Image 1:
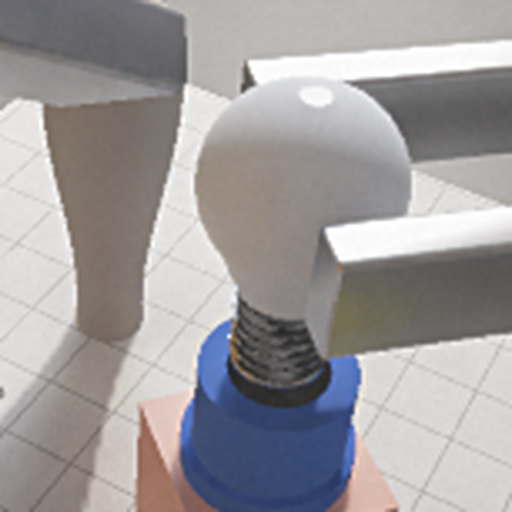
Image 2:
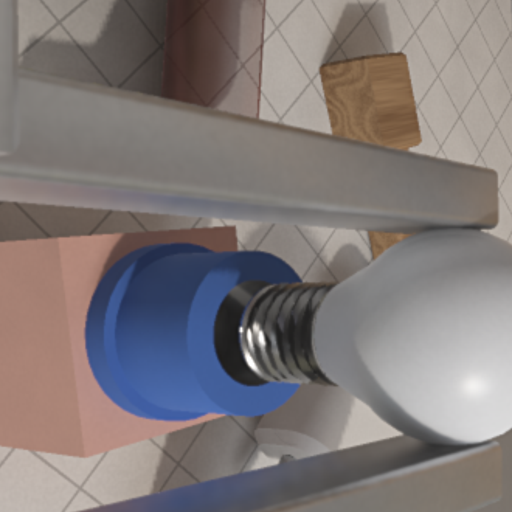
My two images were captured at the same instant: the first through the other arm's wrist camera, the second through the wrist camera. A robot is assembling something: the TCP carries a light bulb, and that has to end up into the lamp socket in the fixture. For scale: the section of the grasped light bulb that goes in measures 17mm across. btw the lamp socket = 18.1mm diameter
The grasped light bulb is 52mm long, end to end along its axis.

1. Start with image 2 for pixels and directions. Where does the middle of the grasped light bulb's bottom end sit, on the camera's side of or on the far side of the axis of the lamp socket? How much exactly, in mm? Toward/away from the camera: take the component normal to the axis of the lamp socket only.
Far side, 0.9 mm

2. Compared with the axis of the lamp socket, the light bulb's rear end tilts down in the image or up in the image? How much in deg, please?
0°
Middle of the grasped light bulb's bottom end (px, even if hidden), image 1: (276, 354)
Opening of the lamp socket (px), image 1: (279, 367)
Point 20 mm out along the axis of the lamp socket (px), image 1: (292, 283)
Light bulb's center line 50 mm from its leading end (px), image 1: (314, 110)
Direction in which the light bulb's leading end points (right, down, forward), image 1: [-0.07, 0.72, 0.69]
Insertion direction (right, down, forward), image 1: [-0.07, 0.72, 0.69]
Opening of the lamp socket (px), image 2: (256, 333)
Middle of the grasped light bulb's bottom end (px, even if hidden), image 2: (275, 332)
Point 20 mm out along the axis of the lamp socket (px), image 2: (345, 334)
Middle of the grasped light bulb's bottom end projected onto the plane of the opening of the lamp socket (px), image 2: (260, 332)
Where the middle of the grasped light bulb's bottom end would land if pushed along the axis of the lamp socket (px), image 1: (274, 368)
